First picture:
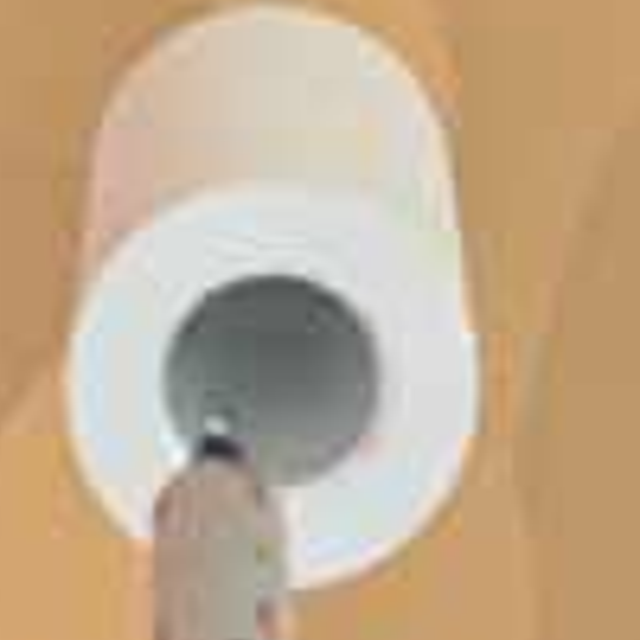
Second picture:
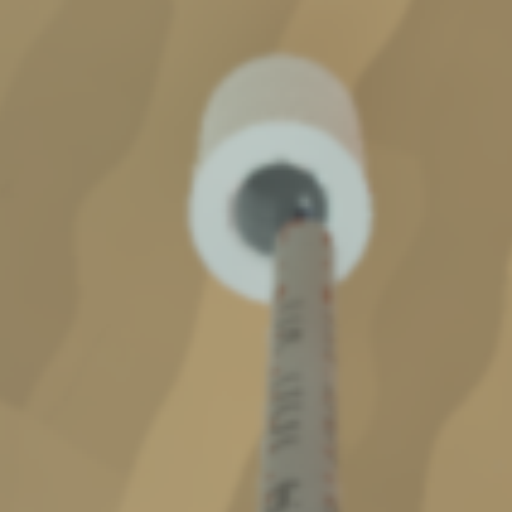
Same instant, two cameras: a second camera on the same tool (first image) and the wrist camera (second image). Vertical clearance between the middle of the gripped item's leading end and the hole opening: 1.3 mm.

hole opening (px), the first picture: (271, 387)
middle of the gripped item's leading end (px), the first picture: (214, 425)
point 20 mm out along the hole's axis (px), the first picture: (273, 524)
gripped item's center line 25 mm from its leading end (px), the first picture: (220, 588)
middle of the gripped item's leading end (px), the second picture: (305, 202)
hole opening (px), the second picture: (280, 212)
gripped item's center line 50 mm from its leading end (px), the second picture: (301, 369)
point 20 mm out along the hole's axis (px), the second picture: (280, 265)
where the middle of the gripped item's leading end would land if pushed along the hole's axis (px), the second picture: (305, 199)
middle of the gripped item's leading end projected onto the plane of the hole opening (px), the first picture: (215, 417)
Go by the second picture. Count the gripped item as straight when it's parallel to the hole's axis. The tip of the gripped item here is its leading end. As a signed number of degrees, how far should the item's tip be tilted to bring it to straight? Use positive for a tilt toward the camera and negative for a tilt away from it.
-2.1°
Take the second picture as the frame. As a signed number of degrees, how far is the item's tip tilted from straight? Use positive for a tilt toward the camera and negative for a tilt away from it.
+2.1°
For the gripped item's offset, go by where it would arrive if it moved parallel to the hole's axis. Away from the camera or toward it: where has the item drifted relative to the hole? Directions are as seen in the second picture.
Toward it
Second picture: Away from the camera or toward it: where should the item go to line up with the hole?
Away from it
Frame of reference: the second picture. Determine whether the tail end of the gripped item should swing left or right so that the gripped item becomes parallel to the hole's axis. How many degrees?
right, 1.2°
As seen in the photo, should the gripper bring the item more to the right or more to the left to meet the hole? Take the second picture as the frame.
It should bring it more to the left.
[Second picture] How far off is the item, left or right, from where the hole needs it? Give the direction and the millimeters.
3.4 mm right
